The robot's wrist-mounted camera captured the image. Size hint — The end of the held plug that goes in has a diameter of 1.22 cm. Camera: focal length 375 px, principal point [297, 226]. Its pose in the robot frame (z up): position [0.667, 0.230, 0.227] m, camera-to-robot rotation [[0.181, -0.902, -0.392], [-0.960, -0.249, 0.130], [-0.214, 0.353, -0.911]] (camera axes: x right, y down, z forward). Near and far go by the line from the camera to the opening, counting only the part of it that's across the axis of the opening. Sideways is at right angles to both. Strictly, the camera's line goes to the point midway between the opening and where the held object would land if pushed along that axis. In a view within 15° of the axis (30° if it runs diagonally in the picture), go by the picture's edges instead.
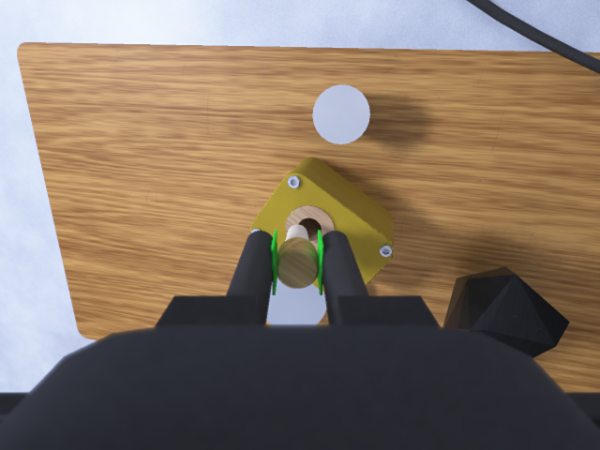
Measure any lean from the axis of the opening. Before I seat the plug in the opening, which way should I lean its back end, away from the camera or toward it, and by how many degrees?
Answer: Away from the camera, by 8 degrees.
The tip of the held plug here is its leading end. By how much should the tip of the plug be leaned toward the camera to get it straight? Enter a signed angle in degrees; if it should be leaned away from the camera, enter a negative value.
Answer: 8°
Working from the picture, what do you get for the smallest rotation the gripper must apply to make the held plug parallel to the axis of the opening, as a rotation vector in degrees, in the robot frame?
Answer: [-12, -6, 0]
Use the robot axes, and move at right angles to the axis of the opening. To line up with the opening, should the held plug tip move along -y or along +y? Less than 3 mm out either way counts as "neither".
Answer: -y
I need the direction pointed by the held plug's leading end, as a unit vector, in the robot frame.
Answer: [-0.10, 0.20, -0.98]
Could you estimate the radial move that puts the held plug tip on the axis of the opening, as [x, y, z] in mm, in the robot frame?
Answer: [-0.4, -4.4, 0.0]
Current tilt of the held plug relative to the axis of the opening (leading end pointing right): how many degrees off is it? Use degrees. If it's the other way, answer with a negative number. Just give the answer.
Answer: -10
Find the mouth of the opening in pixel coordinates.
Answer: [309, 229]
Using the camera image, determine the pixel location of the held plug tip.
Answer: [297, 234]
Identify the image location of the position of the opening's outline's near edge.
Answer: [314, 219]
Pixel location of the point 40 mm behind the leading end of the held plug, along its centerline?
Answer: [297, 266]
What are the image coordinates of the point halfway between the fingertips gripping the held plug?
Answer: [297, 252]
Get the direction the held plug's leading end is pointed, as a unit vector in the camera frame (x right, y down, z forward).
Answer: [0.00, -0.31, 0.95]
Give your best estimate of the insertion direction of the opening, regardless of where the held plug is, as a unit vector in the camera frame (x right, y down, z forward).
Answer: [0.21, -0.35, 0.91]
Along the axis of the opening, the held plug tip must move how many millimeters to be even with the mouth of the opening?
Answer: 9.9 mm
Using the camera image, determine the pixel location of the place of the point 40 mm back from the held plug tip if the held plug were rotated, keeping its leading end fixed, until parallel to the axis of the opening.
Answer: [276, 270]
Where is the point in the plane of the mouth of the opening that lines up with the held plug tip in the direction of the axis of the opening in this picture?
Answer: [301, 227]
